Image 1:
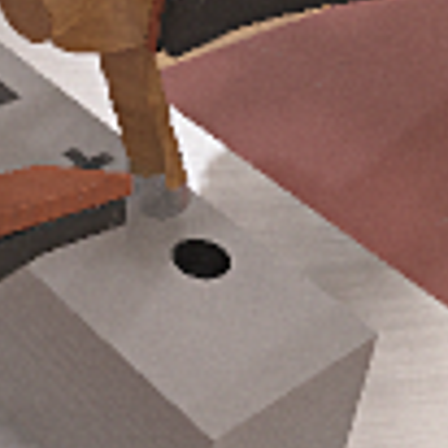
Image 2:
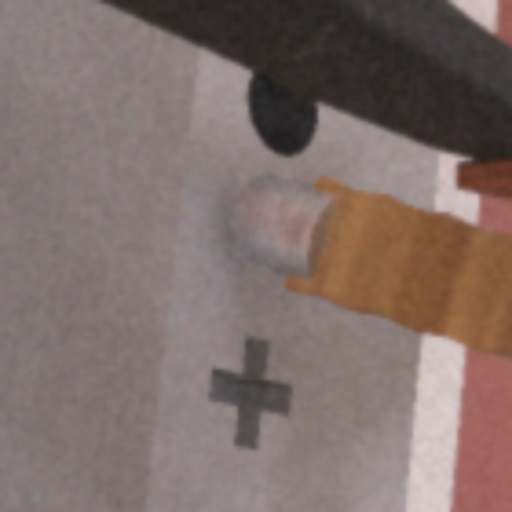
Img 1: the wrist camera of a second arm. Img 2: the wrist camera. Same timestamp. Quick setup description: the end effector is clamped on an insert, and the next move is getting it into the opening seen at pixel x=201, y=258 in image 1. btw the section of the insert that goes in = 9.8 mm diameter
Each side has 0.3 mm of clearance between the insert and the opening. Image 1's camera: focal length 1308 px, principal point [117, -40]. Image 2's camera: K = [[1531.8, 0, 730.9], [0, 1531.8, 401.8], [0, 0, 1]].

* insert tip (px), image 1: [165, 202]
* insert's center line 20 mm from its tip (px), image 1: [140, 109]
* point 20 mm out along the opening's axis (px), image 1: [219, 164]
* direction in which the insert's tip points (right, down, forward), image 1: [0.23, 0.88, 0.41]
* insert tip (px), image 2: [259, 218]
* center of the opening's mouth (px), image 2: [283, 106]
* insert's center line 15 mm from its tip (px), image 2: [386, 258]
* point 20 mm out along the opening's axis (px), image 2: [436, 89]
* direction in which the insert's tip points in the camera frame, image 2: [-0.92, -0.30, 0.25]
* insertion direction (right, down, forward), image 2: [-0.89, 0.00, 0.45]
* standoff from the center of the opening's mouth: 1.8 mm
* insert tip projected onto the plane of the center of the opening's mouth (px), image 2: [245, 219]
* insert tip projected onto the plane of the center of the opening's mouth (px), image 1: [164, 210]
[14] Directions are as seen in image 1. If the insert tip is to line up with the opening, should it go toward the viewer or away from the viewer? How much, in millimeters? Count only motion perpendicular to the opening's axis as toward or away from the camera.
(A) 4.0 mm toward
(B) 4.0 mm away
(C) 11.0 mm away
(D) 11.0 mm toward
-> D
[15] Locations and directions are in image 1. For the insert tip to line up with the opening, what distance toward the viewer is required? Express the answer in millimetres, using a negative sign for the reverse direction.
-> 11.0
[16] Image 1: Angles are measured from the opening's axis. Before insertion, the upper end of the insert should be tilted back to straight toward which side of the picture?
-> Right
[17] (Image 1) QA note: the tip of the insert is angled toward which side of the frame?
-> Right
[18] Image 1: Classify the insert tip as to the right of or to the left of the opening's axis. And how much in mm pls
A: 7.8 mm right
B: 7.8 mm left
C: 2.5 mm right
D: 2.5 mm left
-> B
